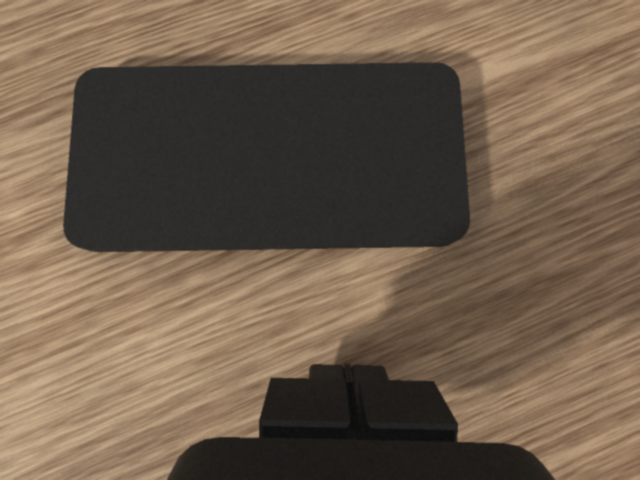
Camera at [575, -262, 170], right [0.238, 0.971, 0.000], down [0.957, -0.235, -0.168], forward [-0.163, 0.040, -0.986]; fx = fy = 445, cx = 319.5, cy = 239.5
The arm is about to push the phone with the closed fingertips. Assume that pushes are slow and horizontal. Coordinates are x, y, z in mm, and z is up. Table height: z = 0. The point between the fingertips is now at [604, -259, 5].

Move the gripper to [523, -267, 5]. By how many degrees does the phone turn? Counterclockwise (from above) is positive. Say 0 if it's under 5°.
0

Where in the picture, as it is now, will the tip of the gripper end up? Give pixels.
[274, 185]

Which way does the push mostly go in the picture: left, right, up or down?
up

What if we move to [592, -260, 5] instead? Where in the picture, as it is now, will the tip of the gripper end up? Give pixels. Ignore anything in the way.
[337, 361]
